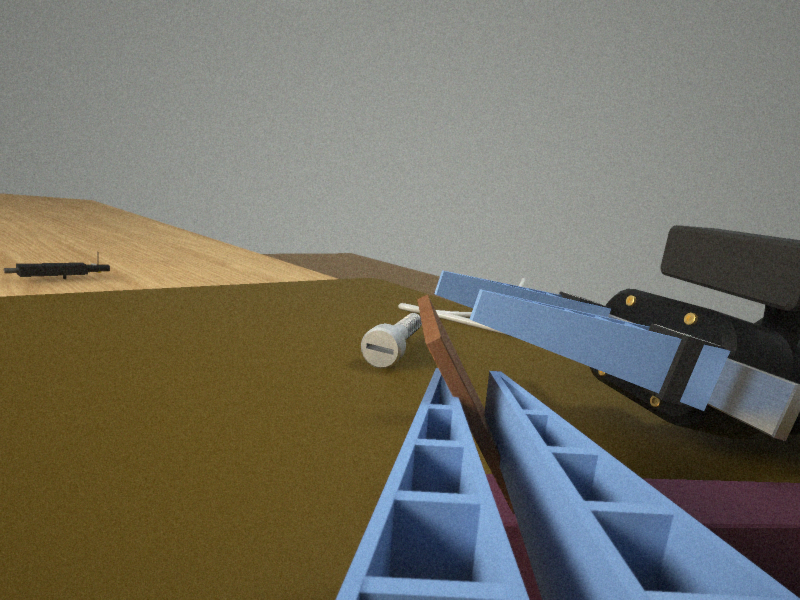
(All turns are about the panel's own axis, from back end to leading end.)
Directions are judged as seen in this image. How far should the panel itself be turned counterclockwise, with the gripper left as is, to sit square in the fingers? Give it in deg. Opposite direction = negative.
-30
